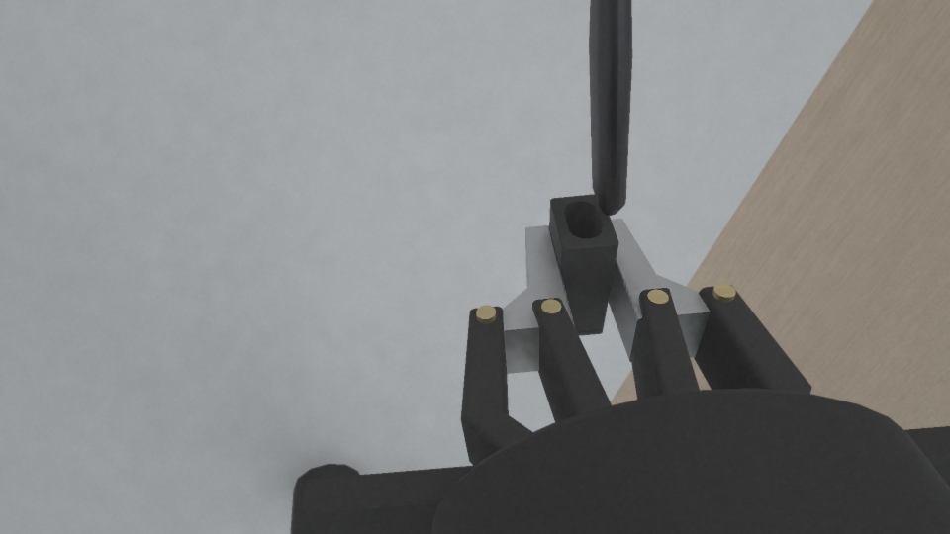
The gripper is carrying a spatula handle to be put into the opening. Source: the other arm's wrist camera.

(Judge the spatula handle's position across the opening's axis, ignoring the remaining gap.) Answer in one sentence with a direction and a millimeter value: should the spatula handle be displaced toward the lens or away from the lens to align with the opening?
It should be displaced 2.0 mm toward the lens.
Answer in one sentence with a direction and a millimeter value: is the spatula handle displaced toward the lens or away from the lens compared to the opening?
It is displaced 2.0 mm away from the lens.
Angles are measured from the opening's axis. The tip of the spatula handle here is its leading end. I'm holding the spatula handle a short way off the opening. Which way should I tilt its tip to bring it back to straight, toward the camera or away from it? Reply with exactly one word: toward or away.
toward
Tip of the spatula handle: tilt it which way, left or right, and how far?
6° to the left
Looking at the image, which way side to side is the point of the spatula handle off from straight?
Right
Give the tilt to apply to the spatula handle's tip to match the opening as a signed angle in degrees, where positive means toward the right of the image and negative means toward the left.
-6°
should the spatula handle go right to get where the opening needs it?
no
